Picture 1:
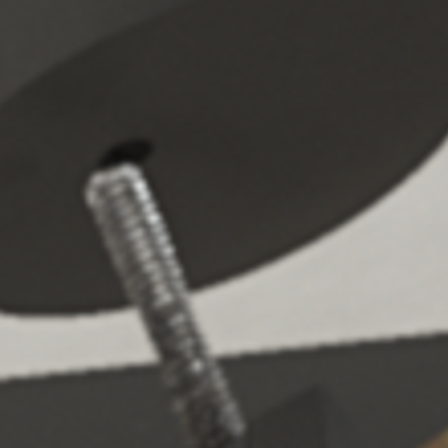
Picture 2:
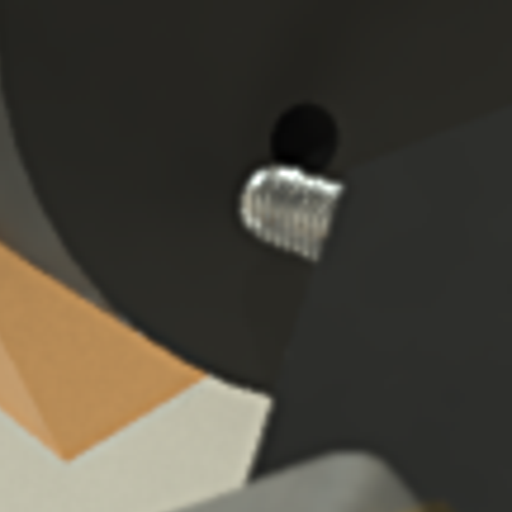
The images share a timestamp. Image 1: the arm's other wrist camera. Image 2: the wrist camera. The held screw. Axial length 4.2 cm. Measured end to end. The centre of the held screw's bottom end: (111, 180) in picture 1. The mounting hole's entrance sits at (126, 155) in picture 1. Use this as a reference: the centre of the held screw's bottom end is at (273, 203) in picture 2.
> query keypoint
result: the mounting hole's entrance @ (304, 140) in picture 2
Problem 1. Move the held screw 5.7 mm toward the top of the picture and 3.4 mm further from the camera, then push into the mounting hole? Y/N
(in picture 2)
No. Tilt the held screw's tail end 3° toward the bottom of the picture, pivoting on its tip. Then make that move, and push it straight in.

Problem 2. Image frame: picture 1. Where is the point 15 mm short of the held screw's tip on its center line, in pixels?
(164, 309)

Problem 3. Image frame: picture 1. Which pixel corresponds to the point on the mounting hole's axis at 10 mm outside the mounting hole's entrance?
(157, 235)

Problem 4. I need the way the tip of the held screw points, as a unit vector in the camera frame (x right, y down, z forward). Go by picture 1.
[-0.39, -0.91, 0.12]

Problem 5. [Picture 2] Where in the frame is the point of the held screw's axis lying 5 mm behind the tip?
(304, 214)

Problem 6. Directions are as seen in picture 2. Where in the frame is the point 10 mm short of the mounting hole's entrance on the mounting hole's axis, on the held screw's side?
(364, 163)

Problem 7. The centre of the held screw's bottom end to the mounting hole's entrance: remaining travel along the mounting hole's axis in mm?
5.2 mm

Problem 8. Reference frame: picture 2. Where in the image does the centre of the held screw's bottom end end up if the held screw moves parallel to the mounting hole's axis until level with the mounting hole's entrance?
(243, 189)

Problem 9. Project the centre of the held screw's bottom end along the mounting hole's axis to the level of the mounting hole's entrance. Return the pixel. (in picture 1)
(94, 137)
